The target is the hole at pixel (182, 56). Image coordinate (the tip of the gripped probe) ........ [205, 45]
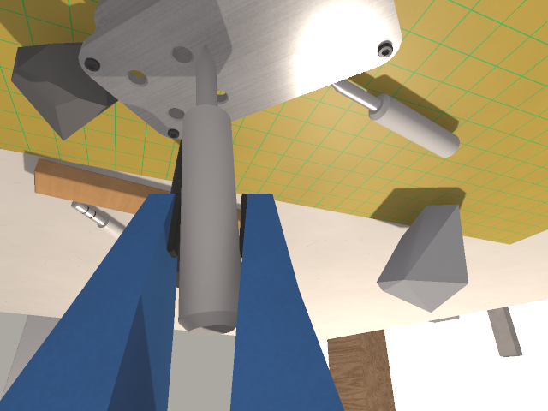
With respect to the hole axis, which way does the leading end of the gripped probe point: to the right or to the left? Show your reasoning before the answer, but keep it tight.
Leading end at [205, 45]
50 mm back along its center line: [208, 181]
If it were straight, that would be at [186, 186]
The difference has a component of 20.7 px to the right
At about 4.35 px/mm, that's 20.7 / 4.35 = 4.8 mm
Its tail end leans asin(4.8 / 50) = 6° that way, so its leading end points to the left
So: left

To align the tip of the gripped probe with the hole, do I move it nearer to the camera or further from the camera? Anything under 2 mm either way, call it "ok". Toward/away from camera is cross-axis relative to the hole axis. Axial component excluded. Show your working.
Leading end at [205, 45], hole at [182, 56]
Gap along the axis ≈ 0.2 mm
Pushed straight in, it lands at [205, 45]
Its miss has a component of 16.5 px nearer to the camera
Scale that way ≈ 2.67 px/mm
Offset = 16.5 / 2.67 = 6.2 mm
So: further

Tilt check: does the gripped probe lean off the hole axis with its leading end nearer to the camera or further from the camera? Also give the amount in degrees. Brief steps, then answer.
Leading end at [205, 45]
50 mm back along its center line: [208, 181]
If it were straight, that would be at [186, 186]
The difference has a component of 7.2 px nearer to the camera
At about 2.22 px/mm, that's 7.2 / 2.22 = 3.2 mm
Its tail end leans asin(3.2 / 50) = 4° that way, so its leading end points further from the camera
So: 4° further
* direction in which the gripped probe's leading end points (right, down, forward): [-0.11, -0.86, 0.50]
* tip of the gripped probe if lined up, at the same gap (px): [182, 56]
